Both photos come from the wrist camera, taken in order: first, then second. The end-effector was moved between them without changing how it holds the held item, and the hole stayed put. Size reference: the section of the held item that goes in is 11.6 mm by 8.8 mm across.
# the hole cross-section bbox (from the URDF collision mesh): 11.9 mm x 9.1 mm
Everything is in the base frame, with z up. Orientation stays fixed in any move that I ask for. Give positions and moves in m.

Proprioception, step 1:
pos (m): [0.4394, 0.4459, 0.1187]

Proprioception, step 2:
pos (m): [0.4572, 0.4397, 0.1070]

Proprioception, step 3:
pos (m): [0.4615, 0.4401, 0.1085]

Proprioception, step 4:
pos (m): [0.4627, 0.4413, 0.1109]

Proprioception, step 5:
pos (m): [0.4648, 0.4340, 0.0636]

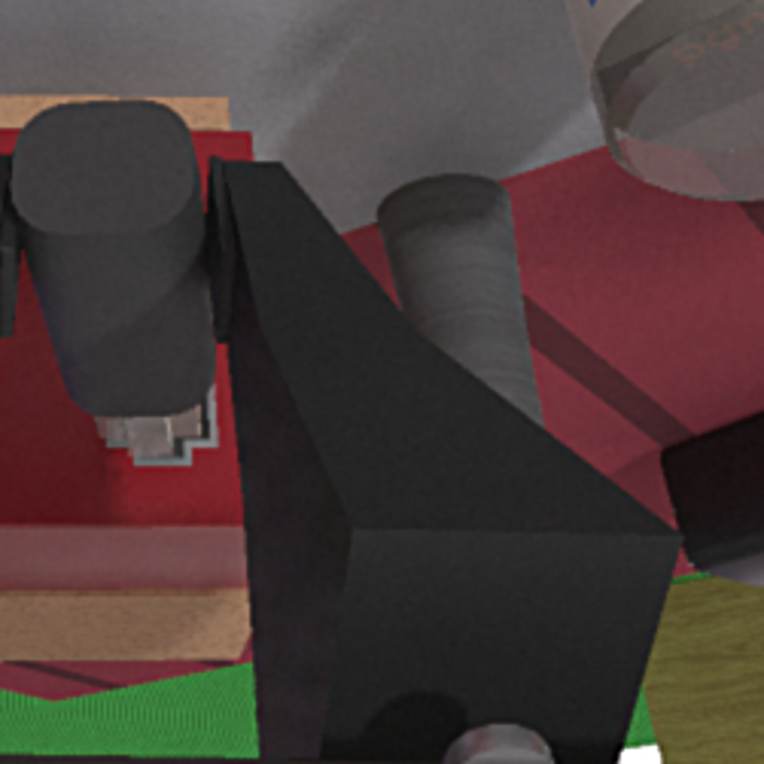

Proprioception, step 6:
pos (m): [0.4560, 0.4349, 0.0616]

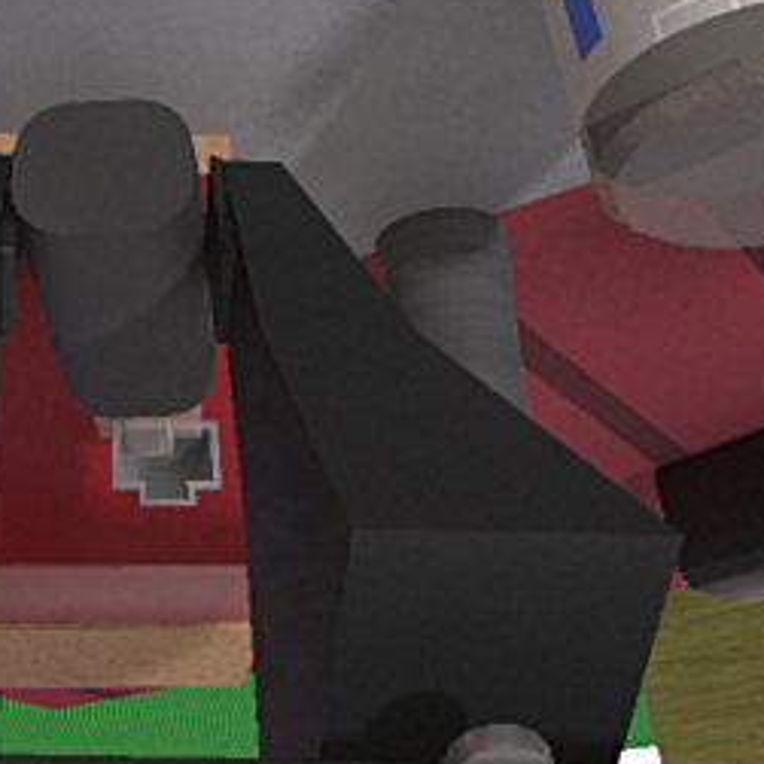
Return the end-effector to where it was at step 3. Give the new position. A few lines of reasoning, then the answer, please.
Now at [0.4560, 0.4349, 0.0616]
Move by [0.0055, 0.0052, 0.0469]
x: 0.4560 + 0.0055 = 0.4615
y: 0.4349 + 0.0052 = 0.4401
z: 0.0616 + 0.0469 = 0.1085
So: [0.4615, 0.4401, 0.1085]
